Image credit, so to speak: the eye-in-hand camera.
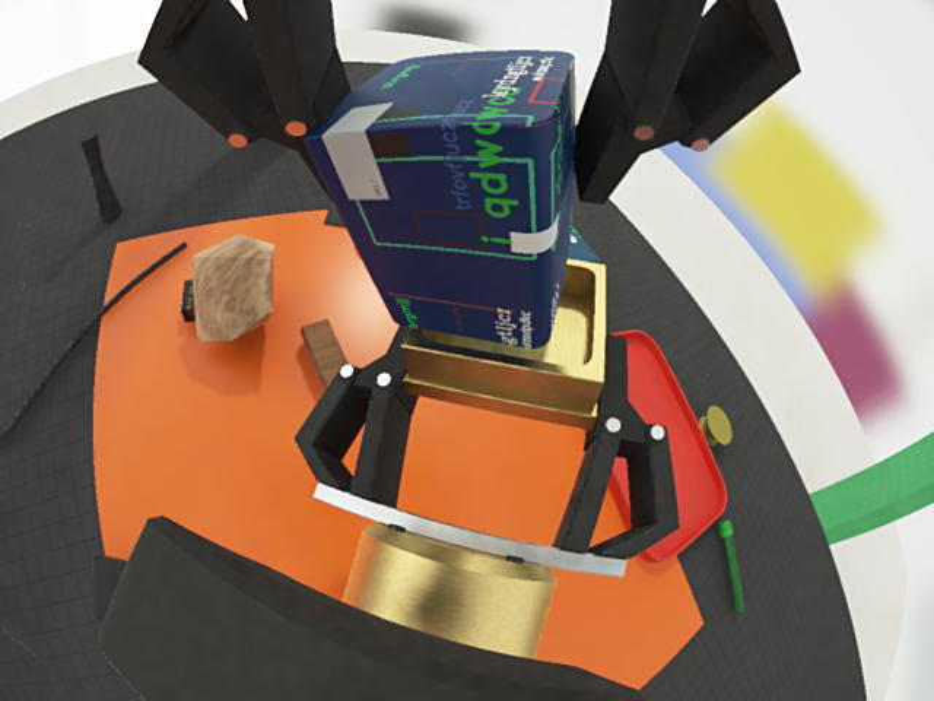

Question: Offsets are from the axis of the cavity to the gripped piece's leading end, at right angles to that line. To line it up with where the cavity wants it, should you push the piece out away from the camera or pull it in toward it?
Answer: Pull in
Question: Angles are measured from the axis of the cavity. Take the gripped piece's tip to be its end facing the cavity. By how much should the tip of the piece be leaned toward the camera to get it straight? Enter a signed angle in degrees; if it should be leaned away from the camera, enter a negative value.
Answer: 12°
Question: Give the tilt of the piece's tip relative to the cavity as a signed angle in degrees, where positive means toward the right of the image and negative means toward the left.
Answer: +5°
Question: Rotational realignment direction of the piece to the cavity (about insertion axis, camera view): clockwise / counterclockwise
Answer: counterclockwise
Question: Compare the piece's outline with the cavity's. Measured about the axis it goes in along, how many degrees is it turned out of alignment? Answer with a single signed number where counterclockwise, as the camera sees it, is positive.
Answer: -3 degrees
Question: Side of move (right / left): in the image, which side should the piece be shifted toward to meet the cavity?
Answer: Right
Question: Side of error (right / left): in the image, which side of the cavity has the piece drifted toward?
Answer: Left
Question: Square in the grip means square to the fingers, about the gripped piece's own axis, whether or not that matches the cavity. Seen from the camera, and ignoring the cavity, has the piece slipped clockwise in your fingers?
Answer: Yes
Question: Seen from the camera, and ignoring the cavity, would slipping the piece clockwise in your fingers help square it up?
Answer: No
